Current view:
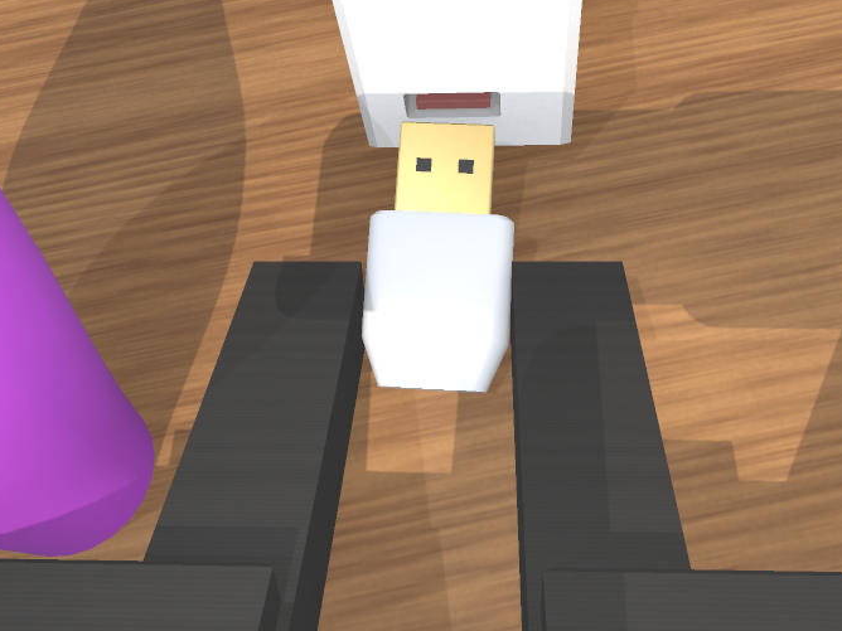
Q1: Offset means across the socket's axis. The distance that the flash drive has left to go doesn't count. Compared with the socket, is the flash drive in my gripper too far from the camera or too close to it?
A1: It's too far from the camera.
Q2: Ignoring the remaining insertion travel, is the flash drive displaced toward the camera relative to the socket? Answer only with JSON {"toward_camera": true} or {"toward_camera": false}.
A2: {"toward_camera": false}
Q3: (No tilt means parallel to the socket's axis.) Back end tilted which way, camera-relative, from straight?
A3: Away from the camera.
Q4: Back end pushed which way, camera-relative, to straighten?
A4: Toward the camera.
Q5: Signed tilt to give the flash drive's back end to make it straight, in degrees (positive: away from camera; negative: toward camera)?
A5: -19°
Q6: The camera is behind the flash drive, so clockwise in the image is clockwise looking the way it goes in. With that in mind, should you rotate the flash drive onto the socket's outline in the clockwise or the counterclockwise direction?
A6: Rotate it in the counterclockwise direction.
